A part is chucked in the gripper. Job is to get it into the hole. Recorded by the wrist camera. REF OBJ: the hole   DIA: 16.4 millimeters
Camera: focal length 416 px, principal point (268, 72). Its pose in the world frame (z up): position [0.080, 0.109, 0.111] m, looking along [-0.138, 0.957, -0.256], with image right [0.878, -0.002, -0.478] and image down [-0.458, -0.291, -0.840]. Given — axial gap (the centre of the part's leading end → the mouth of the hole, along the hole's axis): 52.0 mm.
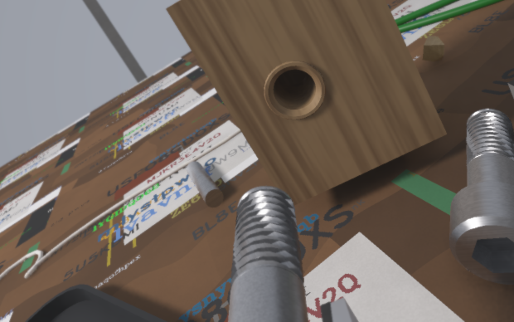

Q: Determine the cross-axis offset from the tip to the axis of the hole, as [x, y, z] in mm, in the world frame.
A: [16.7, 0.0, 8.1]

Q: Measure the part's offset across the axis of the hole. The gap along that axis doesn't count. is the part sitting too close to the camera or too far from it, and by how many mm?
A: too far from the camera, 14.2 mm

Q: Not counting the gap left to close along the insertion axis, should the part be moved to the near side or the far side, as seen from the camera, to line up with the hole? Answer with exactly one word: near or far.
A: near

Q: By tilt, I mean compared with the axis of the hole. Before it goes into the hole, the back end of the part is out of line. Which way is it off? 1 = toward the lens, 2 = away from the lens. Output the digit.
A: 2

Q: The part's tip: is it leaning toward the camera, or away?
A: toward

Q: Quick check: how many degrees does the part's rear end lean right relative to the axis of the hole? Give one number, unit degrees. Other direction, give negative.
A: 1

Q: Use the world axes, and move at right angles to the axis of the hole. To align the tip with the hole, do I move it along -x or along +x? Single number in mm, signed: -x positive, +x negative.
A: -16.7

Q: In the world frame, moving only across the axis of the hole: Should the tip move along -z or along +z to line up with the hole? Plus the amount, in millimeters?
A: +z, 8.1 mm

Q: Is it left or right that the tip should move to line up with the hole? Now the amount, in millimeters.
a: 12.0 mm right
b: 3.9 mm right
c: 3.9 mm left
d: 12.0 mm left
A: a

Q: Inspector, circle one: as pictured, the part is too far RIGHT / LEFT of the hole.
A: Left

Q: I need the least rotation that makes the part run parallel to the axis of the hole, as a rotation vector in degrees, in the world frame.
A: [-3, 0, 0]

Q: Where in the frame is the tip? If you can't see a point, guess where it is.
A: (265, 208)

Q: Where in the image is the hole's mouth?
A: (294, 91)

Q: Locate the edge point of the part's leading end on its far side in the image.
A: (267, 230)

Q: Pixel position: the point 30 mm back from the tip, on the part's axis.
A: (267, 304)

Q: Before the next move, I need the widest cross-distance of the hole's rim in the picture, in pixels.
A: 43 px

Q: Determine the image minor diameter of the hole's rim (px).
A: 40 px

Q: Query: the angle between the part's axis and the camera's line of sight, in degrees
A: 38°

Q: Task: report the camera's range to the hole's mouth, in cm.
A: 15.8 cm

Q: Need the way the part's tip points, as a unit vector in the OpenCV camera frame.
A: [-0.02, -0.34, 0.94]

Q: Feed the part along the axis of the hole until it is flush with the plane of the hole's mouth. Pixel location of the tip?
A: (266, 128)

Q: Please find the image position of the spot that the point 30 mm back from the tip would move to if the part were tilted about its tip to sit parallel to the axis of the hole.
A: (265, 299)

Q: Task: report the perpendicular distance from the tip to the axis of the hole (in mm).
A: 18.6 mm
